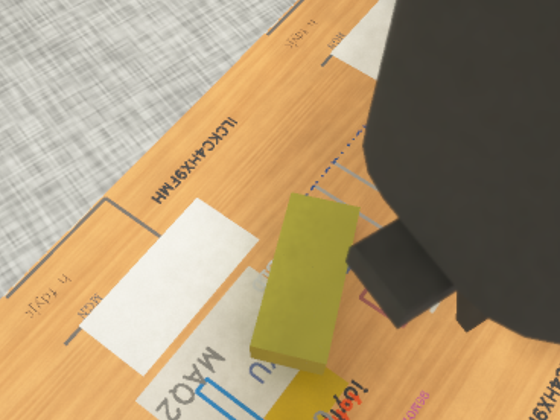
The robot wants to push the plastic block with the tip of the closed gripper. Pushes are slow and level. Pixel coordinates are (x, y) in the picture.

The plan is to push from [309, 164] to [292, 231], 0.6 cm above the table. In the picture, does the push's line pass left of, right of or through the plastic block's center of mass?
Left of it

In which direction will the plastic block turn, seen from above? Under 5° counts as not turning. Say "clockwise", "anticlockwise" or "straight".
anticlockwise
